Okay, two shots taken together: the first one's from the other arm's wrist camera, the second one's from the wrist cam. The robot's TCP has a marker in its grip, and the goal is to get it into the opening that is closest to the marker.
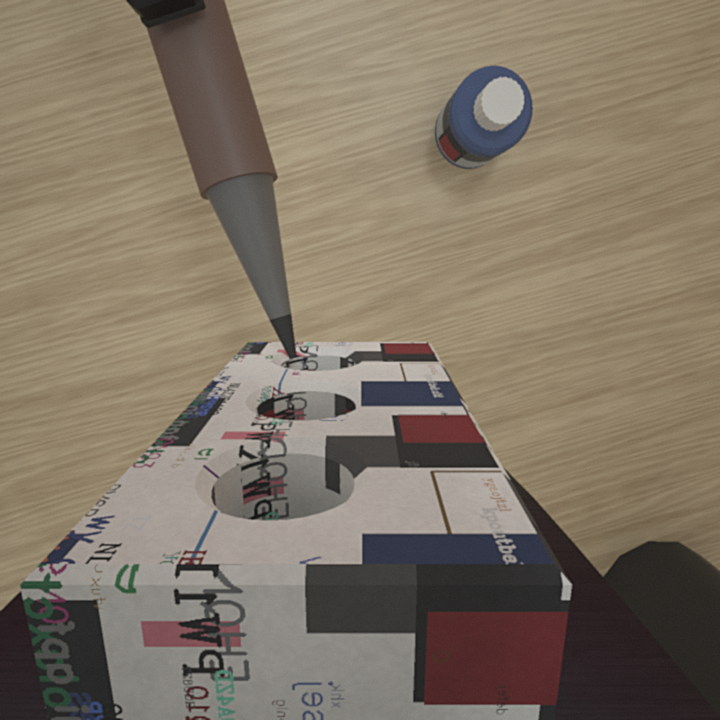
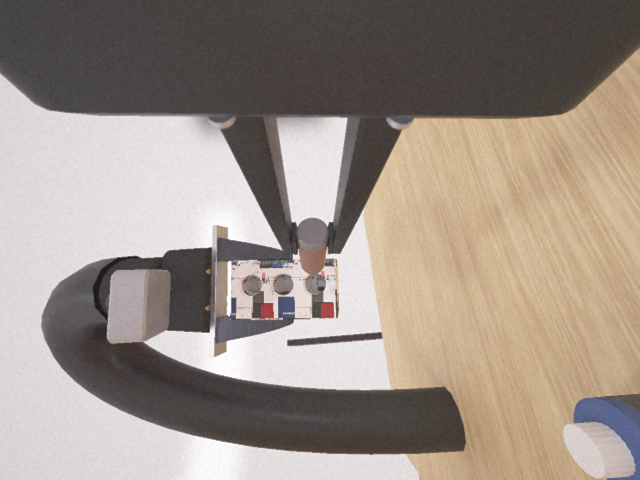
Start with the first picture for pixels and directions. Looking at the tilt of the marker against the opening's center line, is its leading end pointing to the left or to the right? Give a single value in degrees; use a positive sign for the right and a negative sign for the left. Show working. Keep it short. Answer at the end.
Leading end at (293, 358)
50 mm back along its center line: (223, 135)
If it were straight, that would be at (284, 116)
The difference has a component of 65.0 px to the left
At about 4.91 px/mm, that's 65.0 / 4.91 = 13.2 mm
Its tail end leans asin(13.2 / 50) = 15° that way, so its leading end points to the right
So: 15
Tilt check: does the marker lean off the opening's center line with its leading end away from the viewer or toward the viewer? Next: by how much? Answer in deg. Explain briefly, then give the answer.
If it were straight, the marker would be seen about 75° from end-on
It's seen about 85° from end-on
Its tail end leans 85 - 75 = 10° away from the viewer, so its leading end points toward the viewer
So: 10° toward
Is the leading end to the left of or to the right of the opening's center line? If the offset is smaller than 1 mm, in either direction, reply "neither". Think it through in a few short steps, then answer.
Leading end at (293, 358), opening at (318, 357)
Gap along the axis ≈ 0.4 mm
Pushed straight in, it lands at (293, 360)
Its miss has a component of 25.4 px to the left
Scale that way ≈ 4.41 px/mm
Offset = 25.4 / 4.41 = 5.8 mm
So: Left
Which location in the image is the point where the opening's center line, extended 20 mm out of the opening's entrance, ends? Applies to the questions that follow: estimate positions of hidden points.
(316, 269)
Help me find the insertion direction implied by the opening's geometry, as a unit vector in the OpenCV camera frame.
[0.00, 0.96, 0.26]
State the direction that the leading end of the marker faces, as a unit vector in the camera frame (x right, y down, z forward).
[0.28, 0.95, 0.12]
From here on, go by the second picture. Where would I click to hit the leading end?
(312, 277)
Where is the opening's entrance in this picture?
(315, 284)
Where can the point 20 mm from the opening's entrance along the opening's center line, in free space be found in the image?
(312, 285)
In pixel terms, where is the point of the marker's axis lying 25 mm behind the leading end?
(312, 268)
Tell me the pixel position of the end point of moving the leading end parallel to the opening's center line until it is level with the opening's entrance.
(312, 277)
